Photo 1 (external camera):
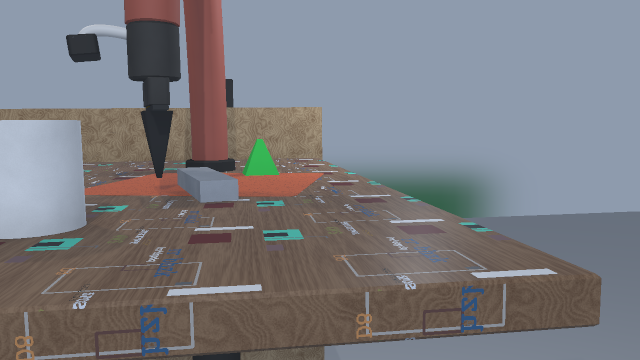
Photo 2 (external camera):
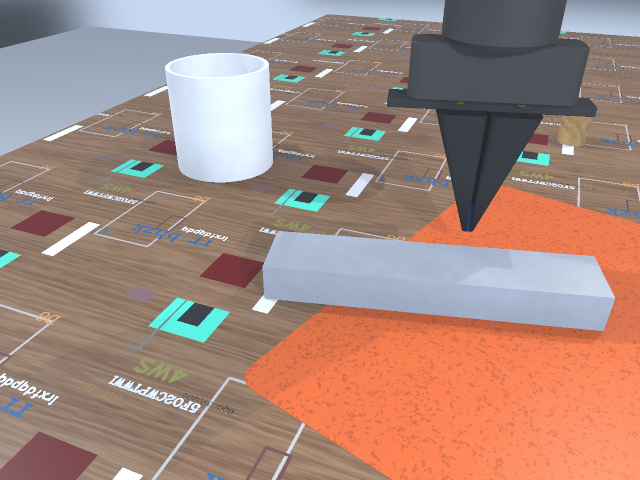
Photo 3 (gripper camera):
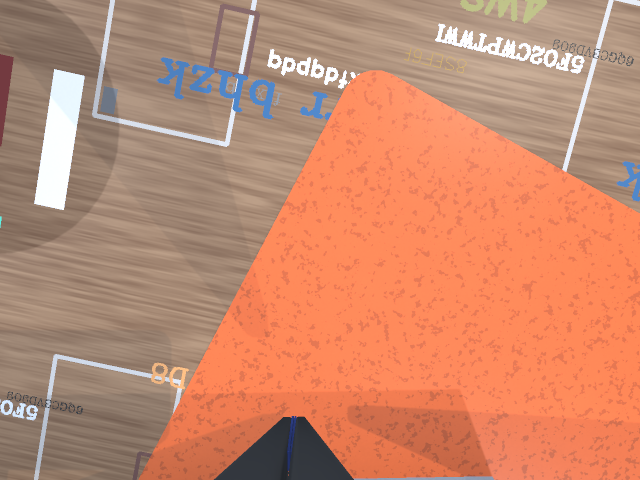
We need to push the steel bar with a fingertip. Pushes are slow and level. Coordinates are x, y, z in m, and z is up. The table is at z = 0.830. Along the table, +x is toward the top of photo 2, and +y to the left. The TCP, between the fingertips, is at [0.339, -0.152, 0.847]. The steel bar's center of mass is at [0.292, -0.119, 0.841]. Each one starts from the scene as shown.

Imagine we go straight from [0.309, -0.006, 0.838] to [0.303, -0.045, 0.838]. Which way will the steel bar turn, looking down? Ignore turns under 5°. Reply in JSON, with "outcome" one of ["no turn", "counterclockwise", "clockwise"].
{"outcome": "no turn"}

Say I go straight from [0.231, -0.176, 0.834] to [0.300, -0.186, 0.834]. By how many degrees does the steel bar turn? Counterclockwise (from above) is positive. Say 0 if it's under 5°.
22

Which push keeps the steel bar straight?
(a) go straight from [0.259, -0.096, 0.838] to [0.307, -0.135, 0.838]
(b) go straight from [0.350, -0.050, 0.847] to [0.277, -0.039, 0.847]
(a)

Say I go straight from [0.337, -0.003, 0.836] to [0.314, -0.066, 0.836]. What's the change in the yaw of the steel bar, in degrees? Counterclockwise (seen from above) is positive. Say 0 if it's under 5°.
0

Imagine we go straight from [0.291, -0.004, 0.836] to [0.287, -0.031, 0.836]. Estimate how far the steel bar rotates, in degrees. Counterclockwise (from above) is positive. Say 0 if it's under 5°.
0

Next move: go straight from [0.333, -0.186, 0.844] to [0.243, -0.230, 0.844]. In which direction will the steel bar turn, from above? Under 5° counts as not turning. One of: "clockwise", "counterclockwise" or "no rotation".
clockwise

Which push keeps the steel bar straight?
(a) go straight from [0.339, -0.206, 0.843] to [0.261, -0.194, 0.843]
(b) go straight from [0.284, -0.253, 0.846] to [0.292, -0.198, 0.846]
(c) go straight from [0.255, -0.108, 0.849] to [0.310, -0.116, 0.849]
(b)

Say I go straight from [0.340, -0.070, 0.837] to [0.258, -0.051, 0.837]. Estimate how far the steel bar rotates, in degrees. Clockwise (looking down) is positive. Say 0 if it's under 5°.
-35

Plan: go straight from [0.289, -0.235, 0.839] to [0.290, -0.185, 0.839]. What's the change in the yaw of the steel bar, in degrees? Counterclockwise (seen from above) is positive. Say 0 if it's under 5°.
0
